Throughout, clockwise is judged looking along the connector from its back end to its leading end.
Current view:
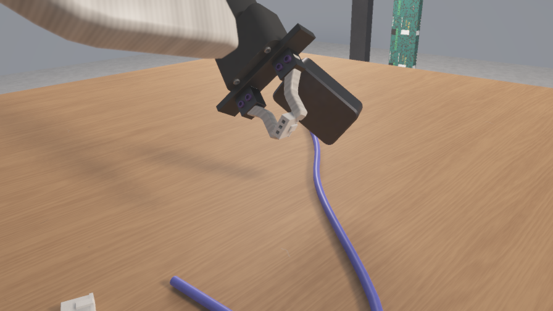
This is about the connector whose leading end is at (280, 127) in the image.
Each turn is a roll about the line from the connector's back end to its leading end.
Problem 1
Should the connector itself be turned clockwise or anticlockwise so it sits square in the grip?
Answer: anticlockwise
